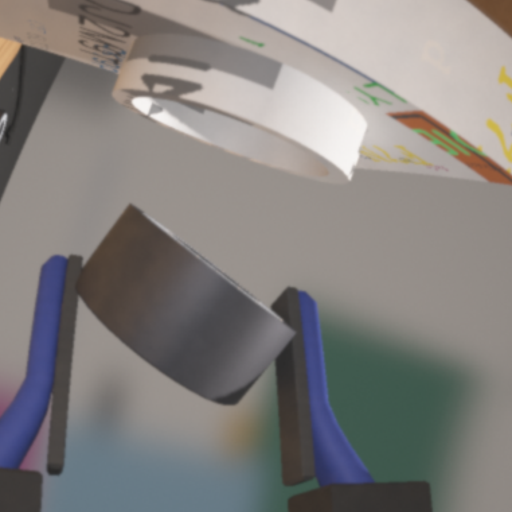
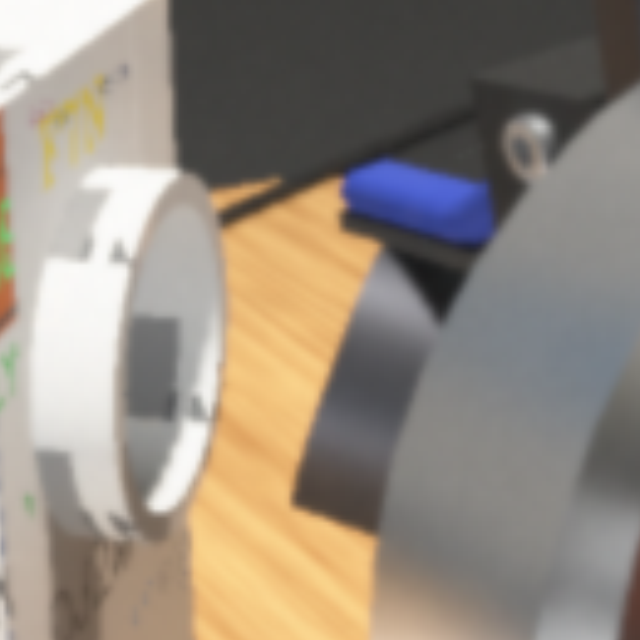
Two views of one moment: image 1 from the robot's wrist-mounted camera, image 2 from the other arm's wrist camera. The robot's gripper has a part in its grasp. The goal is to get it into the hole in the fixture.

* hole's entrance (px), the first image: (230, 137)
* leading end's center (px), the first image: (213, 266)
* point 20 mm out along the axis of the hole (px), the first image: (182, 265)
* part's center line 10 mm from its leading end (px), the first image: (170, 322)
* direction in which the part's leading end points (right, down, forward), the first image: [0.61, -0.78, -0.17]
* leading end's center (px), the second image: (345, 360)
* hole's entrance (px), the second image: (175, 358)
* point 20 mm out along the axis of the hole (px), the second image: (374, 374)
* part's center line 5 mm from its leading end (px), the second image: (395, 378)
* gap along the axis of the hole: 18 mm
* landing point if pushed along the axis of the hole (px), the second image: (160, 345)
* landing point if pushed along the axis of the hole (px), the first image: (259, 145)
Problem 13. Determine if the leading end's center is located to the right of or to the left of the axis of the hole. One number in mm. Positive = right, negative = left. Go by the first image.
4
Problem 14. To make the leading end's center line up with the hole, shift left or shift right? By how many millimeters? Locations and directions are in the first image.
4 mm left
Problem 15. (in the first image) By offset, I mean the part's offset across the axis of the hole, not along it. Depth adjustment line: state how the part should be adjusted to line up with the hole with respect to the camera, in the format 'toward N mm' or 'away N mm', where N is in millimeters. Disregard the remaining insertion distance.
away 3 mm
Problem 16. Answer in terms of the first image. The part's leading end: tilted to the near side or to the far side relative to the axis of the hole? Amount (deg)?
3.9 deg to the far side
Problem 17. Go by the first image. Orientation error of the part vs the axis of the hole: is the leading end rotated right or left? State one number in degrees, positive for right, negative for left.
17.2
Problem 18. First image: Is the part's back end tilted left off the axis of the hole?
yes
